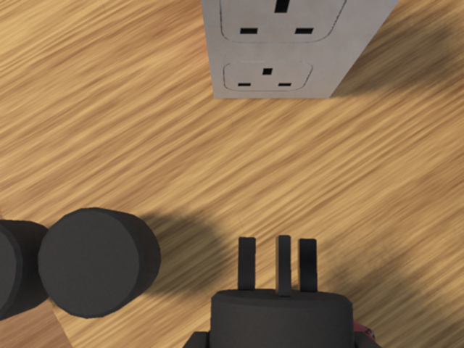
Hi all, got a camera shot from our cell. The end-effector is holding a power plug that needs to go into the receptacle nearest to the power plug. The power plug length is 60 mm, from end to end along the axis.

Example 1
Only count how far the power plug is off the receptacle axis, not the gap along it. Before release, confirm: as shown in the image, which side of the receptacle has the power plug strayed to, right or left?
Left
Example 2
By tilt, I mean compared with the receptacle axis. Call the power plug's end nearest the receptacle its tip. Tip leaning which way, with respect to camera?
Away from the camera.
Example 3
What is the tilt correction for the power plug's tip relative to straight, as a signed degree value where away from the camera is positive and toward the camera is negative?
-4°
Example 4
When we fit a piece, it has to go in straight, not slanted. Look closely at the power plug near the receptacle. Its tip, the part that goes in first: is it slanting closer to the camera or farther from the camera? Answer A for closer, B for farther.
B
